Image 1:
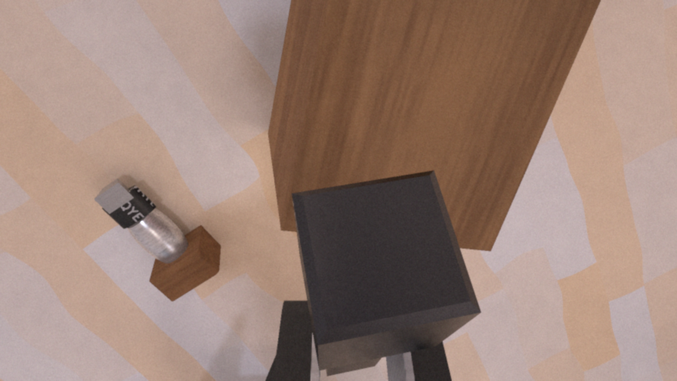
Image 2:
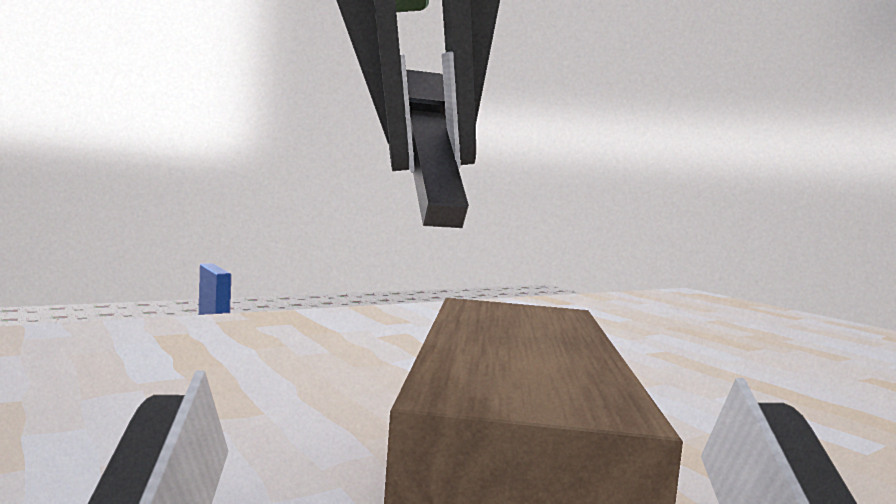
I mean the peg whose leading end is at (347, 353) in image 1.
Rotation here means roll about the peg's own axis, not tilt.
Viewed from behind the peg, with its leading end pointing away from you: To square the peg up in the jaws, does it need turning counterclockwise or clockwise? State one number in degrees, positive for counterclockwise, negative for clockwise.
-12
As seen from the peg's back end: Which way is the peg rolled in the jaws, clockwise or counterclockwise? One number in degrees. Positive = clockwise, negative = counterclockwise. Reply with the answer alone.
-12
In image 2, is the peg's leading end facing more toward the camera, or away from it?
Toward
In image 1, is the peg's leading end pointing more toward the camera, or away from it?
Away
